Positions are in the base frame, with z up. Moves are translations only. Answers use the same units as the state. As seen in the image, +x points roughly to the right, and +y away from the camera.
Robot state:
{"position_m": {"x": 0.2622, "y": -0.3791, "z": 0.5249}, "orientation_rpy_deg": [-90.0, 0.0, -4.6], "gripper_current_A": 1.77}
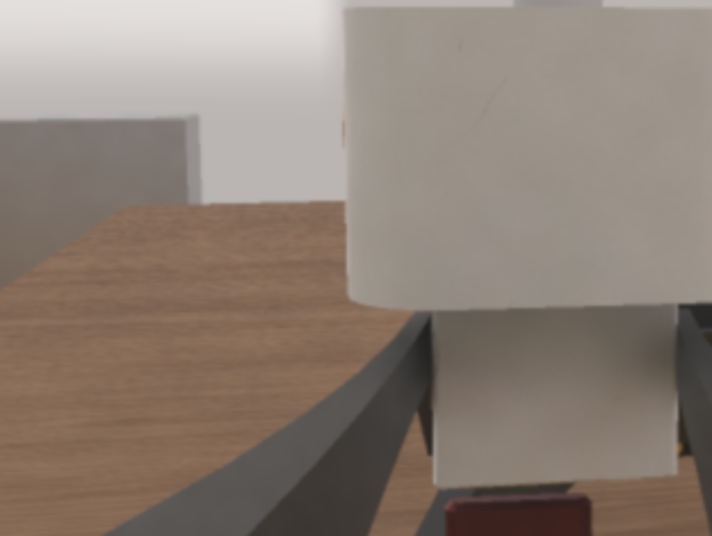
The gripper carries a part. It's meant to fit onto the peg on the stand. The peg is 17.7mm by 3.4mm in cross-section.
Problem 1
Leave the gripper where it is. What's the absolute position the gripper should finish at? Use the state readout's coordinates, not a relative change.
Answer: {"x": 0.2622, "y": -0.3791, "z": 0.5249}
